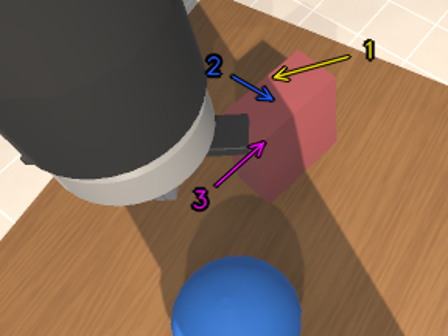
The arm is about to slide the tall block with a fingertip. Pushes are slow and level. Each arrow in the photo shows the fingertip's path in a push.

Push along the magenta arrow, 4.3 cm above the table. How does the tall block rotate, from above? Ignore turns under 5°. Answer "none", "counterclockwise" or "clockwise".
none
